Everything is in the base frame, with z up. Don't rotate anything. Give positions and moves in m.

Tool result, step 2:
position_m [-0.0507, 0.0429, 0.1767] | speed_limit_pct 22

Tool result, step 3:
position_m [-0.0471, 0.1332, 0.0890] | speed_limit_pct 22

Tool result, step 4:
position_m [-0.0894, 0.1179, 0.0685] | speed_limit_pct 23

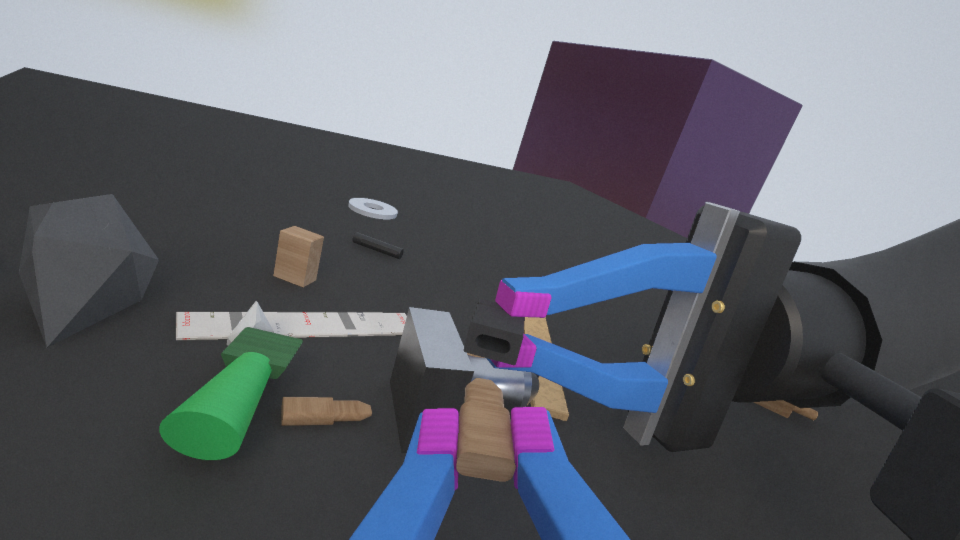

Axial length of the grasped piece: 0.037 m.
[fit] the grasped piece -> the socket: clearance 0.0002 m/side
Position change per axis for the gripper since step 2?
[-0.0387, 0.0750, -0.1082]
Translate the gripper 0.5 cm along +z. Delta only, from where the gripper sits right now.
[0.0000, 0.0000, 0.0050]
